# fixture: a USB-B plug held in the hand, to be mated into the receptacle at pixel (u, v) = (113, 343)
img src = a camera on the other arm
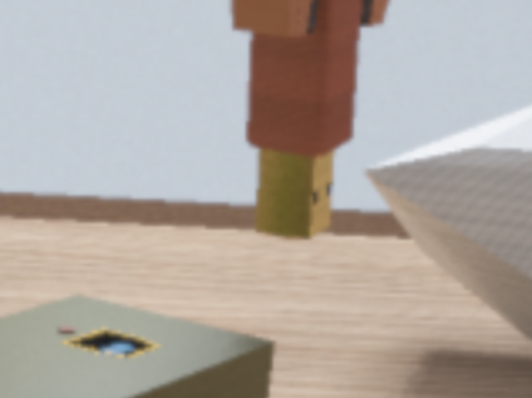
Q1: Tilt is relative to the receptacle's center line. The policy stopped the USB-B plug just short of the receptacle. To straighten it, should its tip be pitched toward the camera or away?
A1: Its tip should be pitched toward the camera.
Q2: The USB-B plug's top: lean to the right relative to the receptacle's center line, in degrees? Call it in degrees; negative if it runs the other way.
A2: -3.9
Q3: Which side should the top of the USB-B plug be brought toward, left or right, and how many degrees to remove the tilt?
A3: Right, 3.9°
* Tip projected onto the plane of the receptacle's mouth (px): [288, 280]
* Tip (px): [294, 229]
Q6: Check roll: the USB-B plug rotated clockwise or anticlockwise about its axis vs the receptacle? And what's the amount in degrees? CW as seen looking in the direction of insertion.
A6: 0.0°
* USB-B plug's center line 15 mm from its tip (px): [300, 120]
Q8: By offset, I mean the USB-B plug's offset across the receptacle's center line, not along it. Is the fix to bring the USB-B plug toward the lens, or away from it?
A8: Toward the lens, 40 mm.
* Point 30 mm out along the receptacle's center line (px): [138, 86]
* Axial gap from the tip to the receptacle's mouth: 7 mm
